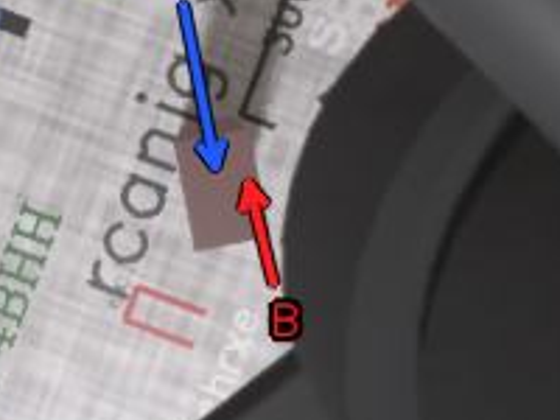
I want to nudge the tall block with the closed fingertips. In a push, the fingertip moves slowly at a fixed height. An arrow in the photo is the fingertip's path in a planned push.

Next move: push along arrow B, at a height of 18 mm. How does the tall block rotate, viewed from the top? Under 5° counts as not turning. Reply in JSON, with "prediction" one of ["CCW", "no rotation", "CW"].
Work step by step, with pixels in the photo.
The push goes from [273, 283] to [248, 184].
In the photo, it goes mostly up.
The center of mass is at [216, 170]. Projected to the push's height, it's at [214, 161].
The push's line passes right of the center of mass.
Pushing up, right of the center of mass, turns it counterclockwise.
Answer: {"prediction": "CCW"}
